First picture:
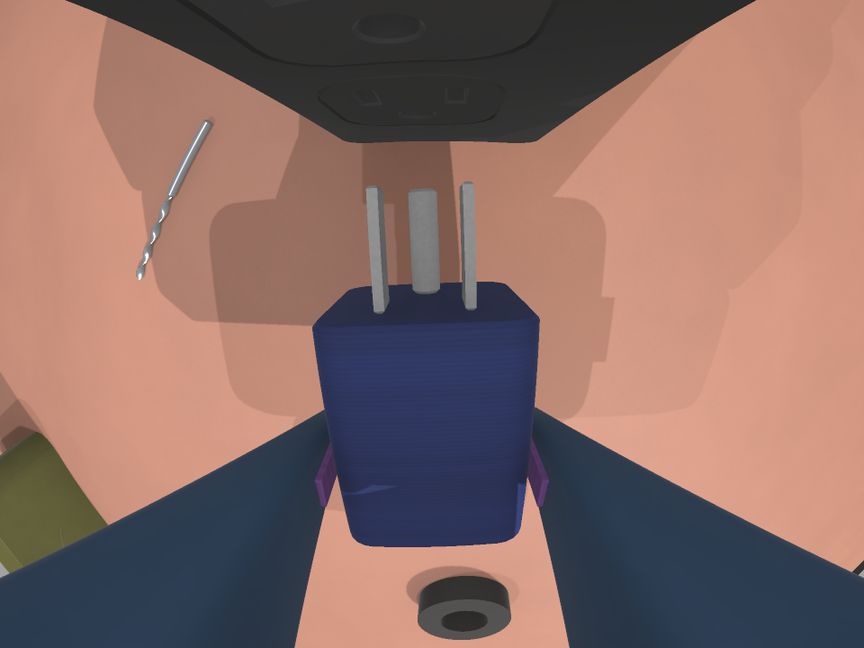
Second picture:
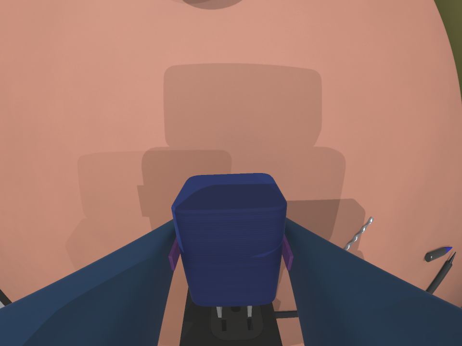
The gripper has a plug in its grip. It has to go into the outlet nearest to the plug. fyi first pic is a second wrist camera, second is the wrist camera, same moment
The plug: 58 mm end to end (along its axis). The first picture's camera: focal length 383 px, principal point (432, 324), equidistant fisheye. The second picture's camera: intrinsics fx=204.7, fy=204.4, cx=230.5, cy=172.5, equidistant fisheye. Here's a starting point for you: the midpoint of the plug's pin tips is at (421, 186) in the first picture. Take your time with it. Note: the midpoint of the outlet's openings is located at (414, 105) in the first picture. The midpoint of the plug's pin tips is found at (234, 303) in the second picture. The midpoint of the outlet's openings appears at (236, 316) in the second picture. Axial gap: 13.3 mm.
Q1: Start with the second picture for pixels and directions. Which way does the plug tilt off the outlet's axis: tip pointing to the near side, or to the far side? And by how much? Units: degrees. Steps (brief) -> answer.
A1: Tip at (234, 303)
50 mm back along its center line: (230, 210)
If it were straight, that would be at (235, 209)
The difference has a component of 0.9 px to the near side
At about 1.42 px/mm, that's 0.9 / 1.42 = 0.6 mm
Its back end leans asin(0.6 / 50) = 1° that way, so its tip points to the far side
Answer: 1 deg to the far side
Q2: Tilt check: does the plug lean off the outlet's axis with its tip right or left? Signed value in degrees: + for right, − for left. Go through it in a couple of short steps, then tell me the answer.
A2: Tip at (234, 303)
50 mm back along its center line: (230, 210)
If it were straight, that would be at (235, 209)
The difference has a component of 5.9 px left
At about 3.1 px/mm, that's 5.9 / 3.1 = 1.9 mm
Its back end leans asin(1.9 / 50) = 2° that way, so its tip points right
Answer: 2
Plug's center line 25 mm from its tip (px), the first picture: (428, 343)
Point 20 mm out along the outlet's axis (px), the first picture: (414, 230)
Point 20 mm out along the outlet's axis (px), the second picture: (237, 293)
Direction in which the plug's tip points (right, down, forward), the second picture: [0.04, 0.95, 0.31]
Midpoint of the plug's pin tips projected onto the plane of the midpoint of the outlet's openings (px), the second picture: (234, 317)
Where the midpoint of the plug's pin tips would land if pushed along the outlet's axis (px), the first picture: (421, 103)
